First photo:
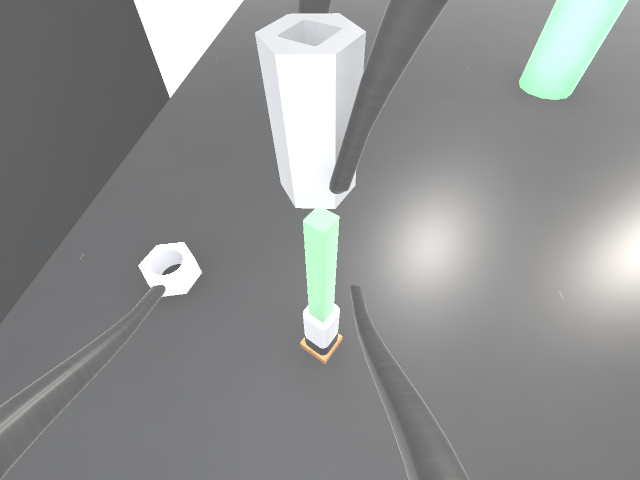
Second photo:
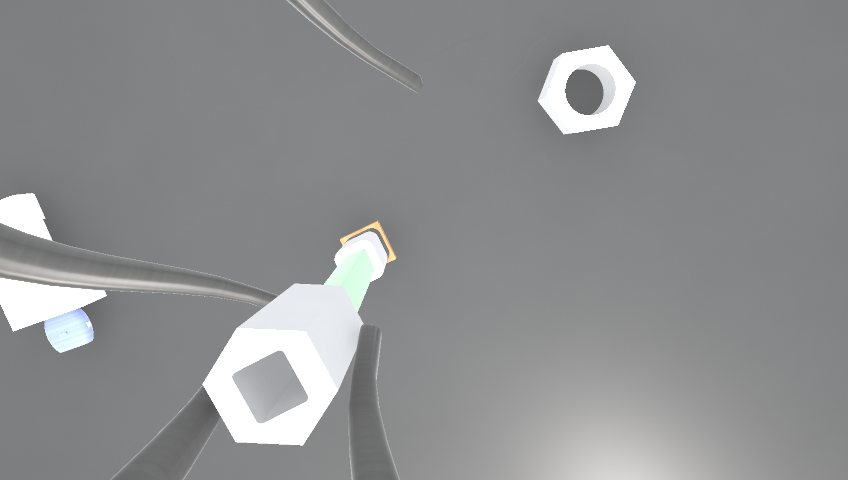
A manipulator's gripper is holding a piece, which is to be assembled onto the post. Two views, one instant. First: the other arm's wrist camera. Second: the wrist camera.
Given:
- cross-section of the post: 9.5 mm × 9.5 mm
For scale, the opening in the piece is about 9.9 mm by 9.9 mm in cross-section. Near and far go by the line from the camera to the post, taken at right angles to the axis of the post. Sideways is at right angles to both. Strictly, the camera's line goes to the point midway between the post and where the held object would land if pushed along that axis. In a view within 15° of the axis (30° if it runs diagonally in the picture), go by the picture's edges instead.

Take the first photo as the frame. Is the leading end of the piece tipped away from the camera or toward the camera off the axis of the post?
Away
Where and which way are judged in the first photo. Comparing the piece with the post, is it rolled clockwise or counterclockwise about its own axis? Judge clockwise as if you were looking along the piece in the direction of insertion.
Counterclockwise
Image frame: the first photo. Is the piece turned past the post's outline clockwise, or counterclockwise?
counterclockwise
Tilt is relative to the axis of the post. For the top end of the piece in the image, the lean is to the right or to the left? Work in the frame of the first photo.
left
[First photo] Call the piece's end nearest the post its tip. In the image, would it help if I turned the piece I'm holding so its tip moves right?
No
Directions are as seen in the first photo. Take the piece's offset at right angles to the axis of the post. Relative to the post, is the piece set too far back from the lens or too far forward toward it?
Too far forward toward the lens, 1.2 mm.
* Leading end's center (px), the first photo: (317, 185)
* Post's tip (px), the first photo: (321, 218)
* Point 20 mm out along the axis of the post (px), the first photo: (321, 173)
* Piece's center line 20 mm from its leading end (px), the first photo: (314, 128)
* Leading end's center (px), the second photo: (318, 325)
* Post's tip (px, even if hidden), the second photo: (330, 313)
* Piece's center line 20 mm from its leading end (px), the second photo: (299, 349)
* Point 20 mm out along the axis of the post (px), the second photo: (317, 335)
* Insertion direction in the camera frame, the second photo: [0.00, -0.15, 0.99]
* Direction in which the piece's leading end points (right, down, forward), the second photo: [0.01, -0.11, 0.99]
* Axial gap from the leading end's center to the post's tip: 16.5 mm
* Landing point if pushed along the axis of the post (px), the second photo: (328, 307)
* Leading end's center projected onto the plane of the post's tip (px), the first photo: (318, 221)
